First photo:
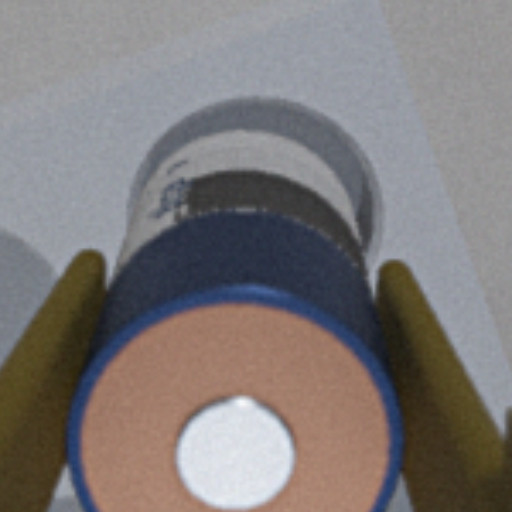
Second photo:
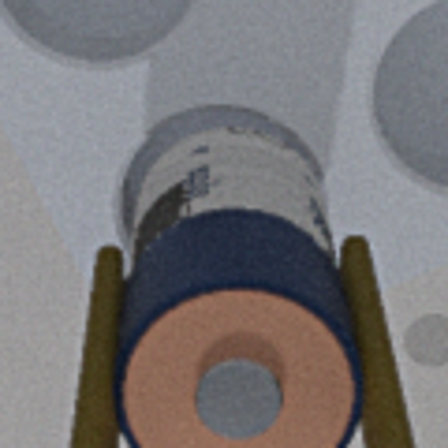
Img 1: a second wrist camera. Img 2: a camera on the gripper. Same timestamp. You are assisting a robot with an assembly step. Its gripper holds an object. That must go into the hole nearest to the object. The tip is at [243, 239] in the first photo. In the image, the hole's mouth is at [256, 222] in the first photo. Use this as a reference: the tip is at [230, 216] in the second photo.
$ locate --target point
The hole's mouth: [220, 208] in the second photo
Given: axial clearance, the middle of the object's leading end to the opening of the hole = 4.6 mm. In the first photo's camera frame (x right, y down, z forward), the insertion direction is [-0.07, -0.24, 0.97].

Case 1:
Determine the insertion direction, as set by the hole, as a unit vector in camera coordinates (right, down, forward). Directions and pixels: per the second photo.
[0.05, -0.27, 0.96]
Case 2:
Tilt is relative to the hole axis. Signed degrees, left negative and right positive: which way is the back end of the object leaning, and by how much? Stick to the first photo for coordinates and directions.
-2.0°
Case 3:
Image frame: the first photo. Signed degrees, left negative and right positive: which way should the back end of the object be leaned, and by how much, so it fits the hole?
+2.0°
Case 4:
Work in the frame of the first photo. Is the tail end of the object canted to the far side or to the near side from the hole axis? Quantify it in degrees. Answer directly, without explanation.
Near side, 0.3°
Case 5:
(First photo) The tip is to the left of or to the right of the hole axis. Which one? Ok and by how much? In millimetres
Left, 2 mm
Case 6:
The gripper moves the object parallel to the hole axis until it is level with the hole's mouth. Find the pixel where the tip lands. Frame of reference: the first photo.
[243, 226]
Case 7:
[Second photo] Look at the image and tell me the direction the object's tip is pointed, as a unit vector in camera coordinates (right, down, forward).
[0.01, -0.27, 0.96]
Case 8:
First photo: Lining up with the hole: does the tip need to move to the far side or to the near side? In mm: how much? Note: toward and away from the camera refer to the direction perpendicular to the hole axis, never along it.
0 mm
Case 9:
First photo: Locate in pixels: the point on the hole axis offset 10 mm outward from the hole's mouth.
[258, 250]
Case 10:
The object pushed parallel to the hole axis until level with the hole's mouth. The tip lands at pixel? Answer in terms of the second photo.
[231, 203]
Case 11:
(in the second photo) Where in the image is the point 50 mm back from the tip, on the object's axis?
[238, 395]
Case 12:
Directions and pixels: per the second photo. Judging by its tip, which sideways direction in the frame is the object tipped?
Left
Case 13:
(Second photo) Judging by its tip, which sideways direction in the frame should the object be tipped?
Right
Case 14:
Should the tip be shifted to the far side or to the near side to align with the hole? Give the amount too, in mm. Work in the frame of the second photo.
Far side, 1 mm
